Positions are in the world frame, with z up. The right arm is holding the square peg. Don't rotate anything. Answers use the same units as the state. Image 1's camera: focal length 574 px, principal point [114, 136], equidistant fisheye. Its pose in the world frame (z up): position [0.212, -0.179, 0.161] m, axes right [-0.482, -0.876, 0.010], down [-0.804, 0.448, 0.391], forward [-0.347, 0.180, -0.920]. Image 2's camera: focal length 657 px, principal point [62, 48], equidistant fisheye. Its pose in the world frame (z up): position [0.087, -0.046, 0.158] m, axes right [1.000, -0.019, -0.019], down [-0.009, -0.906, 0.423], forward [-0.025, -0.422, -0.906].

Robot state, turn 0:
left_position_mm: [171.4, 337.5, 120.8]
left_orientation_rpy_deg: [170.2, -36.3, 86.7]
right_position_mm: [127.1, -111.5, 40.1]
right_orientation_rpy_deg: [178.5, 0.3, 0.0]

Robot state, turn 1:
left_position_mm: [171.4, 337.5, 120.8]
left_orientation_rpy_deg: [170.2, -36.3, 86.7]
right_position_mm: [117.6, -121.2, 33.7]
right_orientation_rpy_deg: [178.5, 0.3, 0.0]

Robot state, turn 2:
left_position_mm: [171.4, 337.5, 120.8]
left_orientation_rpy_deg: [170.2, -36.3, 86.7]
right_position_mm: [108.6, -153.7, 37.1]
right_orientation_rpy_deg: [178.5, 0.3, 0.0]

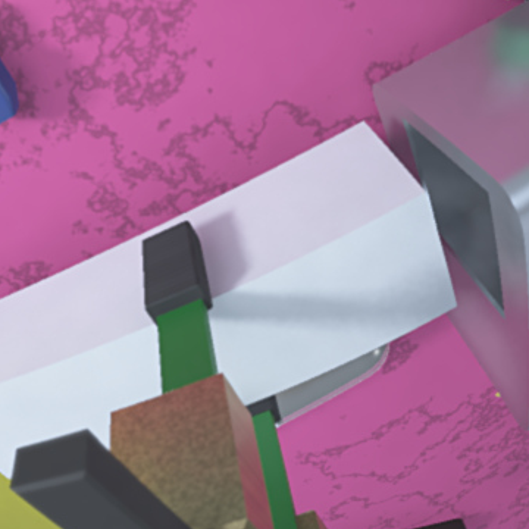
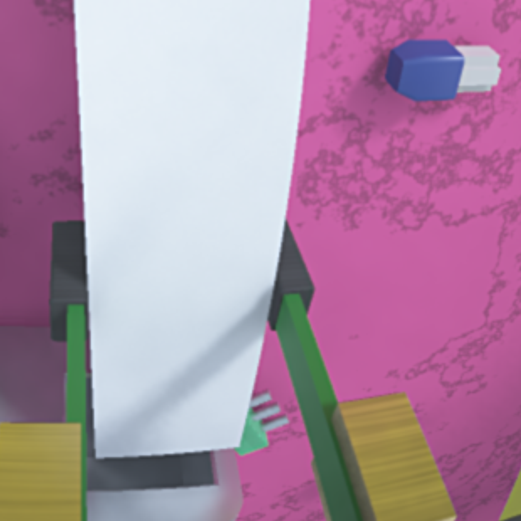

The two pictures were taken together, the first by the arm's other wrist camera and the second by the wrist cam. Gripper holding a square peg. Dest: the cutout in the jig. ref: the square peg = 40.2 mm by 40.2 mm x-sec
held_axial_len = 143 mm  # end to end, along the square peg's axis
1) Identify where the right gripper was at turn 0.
[127.1, -111.5, 40.1]

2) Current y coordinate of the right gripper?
-153.7

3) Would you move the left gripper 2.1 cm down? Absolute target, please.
[171.4, 337.5, 99.8]
